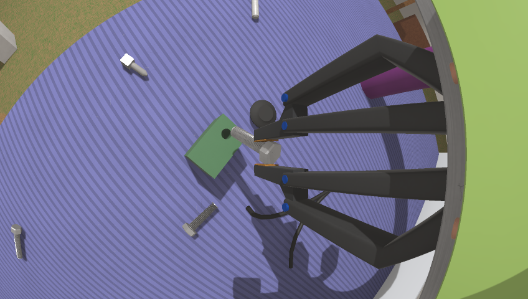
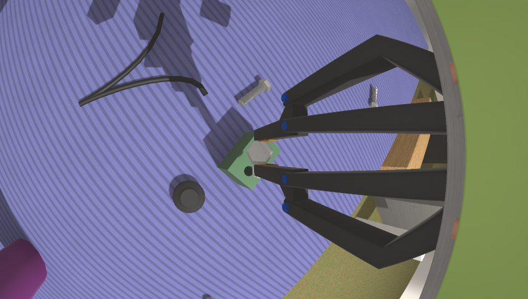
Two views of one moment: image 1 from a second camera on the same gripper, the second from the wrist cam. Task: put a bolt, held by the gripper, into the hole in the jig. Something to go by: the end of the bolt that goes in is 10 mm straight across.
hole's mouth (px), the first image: (226, 133)
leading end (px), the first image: (235, 131)
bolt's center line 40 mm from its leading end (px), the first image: (268, 151)
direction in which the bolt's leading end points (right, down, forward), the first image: [-0.68, -0.42, 0.60]
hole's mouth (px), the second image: (248, 171)
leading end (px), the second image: (257, 173)
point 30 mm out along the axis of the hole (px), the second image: (262, 173)
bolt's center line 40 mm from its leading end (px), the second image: (259, 153)
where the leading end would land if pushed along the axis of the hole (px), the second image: (247, 171)
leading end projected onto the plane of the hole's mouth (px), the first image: (227, 133)
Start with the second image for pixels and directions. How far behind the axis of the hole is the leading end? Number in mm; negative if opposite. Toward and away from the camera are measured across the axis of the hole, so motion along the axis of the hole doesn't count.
-1.0
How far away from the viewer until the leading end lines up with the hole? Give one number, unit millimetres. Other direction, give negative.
1.0
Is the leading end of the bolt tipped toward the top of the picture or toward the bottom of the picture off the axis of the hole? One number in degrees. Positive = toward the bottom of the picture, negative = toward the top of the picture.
20
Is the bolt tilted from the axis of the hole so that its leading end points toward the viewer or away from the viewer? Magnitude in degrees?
away, 28 deg
